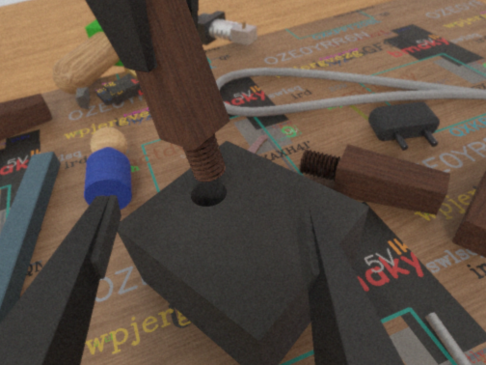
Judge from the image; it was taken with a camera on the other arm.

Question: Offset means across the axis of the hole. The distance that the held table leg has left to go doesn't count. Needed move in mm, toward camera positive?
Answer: 9.8 mm
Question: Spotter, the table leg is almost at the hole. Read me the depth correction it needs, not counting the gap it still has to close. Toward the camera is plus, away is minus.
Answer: +9.8 mm
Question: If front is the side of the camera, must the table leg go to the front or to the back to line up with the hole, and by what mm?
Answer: To the front, 9.8 mm.
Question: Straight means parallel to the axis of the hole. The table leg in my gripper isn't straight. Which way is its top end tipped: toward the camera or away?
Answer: Away from the camera.
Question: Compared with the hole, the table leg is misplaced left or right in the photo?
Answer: Right
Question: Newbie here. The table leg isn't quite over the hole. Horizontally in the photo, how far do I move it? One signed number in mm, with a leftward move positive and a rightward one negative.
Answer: +2.6 mm
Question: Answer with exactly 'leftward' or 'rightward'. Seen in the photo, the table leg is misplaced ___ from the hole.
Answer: rightward
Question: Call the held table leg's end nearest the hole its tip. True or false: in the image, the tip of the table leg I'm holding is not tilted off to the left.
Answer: True
